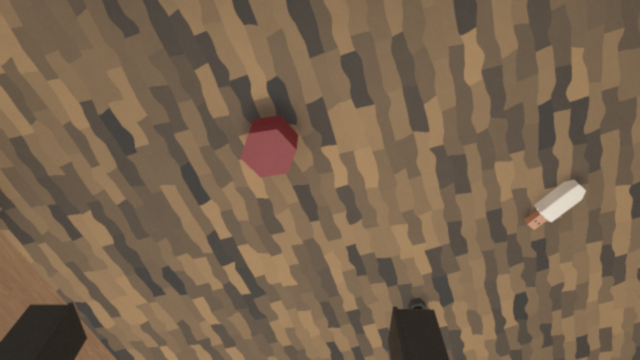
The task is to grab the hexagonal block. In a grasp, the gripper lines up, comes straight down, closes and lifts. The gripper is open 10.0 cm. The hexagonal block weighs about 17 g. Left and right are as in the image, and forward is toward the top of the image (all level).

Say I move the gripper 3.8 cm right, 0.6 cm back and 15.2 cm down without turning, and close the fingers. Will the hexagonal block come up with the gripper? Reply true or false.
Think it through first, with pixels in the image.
Open fingertips: (260, 140) and (413, 143)
Their height above the table: 0.8 cm
Way in: a finger hits the hexagonal block at (255, 162).
Answer: false

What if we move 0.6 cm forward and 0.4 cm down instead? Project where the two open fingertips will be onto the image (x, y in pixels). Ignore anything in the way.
(81, 298) and (389, 302)

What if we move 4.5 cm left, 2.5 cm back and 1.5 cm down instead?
(2, 333) and (261, 336)
